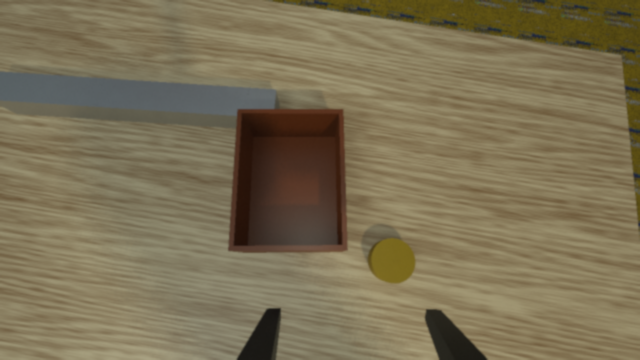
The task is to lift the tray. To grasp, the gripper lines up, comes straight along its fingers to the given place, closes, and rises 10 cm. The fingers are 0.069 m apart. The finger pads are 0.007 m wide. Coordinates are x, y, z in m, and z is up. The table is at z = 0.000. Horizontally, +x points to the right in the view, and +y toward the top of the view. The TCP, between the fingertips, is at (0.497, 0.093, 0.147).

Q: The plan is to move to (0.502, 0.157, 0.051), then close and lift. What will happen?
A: It's held firmly, and lifts cleanly.
